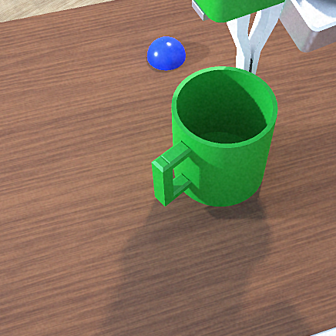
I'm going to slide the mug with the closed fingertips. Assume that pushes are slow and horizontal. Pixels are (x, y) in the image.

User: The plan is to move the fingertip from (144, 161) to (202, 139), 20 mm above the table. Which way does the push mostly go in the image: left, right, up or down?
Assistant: right

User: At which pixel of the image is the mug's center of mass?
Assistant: (215, 147)

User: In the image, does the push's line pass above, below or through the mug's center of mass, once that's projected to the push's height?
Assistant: Above it

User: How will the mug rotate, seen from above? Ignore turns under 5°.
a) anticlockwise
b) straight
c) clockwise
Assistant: c
